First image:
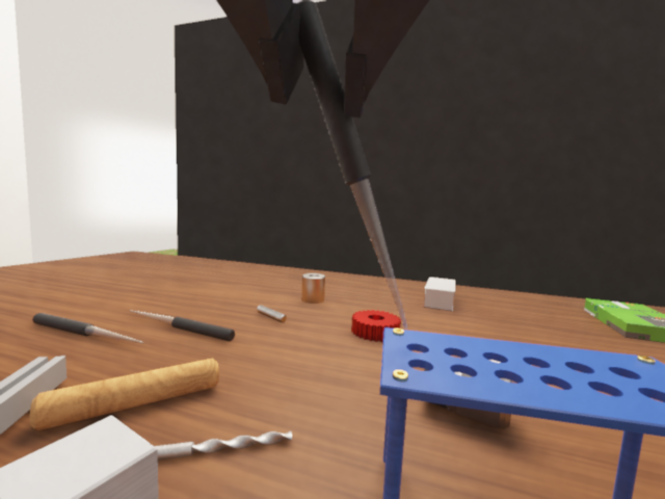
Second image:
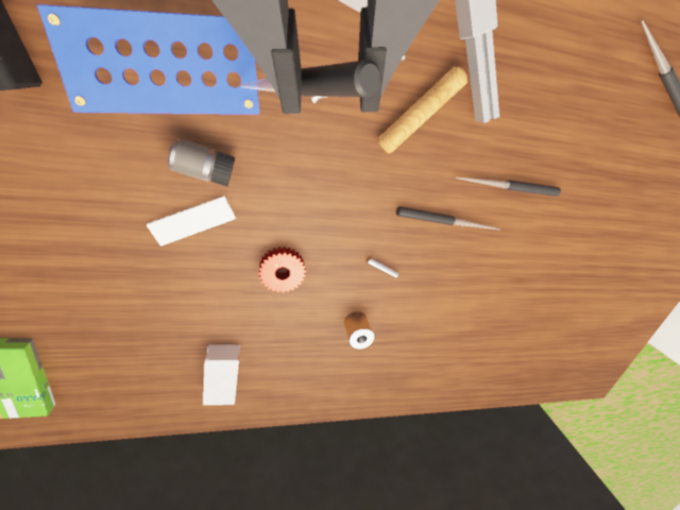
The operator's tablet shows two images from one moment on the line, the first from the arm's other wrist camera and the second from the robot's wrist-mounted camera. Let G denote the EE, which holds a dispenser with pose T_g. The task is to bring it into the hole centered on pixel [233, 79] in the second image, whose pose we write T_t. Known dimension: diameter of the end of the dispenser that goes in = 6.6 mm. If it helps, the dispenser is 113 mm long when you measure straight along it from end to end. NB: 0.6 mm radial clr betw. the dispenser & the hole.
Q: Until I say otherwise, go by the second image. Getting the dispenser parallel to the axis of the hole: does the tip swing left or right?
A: Right
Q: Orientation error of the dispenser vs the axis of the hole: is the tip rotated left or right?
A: Left
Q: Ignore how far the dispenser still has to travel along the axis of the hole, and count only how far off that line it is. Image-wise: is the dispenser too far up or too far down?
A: Too far down
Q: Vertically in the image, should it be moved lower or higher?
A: Higher
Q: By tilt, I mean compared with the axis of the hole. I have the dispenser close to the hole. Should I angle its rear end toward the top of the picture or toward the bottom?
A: Bottom
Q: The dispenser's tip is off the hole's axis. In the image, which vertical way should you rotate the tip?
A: Up
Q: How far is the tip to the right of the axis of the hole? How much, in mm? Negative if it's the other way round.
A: 4.1
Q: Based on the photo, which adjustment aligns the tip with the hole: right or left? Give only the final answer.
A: Left
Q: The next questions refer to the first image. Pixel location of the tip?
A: (406, 327)
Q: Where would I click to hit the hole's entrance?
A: (417, 348)
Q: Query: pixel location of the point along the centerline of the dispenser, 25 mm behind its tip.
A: (385, 262)
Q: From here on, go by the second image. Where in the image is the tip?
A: (241, 86)
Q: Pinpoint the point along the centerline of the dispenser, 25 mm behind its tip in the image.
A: (258, 85)
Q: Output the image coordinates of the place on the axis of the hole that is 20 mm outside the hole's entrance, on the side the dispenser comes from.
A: (230, 80)
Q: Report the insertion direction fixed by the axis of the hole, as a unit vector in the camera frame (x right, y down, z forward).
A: [-0.19, -0.48, 0.85]
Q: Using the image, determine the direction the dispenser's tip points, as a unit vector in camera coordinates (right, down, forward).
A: [-0.53, -0.38, 0.76]
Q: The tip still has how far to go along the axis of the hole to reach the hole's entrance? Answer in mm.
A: 6.0 mm
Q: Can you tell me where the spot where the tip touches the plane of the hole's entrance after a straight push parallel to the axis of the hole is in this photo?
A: (242, 85)
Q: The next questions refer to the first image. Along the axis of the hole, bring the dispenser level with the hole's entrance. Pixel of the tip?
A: (405, 343)
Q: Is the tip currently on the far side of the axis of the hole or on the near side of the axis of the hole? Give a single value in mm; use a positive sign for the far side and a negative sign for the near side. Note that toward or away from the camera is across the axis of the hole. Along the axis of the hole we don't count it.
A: 2.2
